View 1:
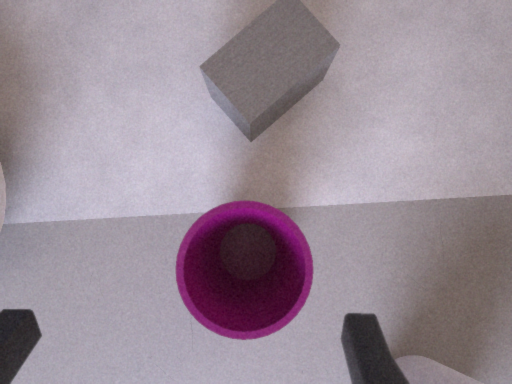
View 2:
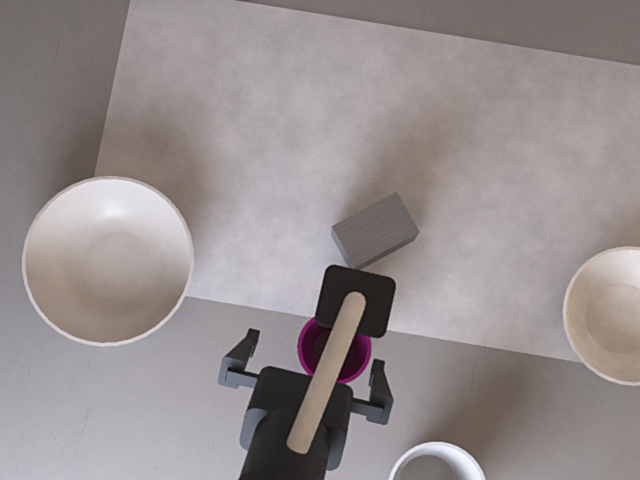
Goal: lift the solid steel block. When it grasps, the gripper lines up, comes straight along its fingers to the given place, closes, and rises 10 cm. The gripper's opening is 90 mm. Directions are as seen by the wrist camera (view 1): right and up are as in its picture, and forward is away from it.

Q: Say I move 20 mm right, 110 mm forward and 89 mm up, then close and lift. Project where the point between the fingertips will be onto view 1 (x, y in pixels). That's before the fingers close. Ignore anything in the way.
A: (257, 109)

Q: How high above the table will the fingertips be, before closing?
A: 27 mm

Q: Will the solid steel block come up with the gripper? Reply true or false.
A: false
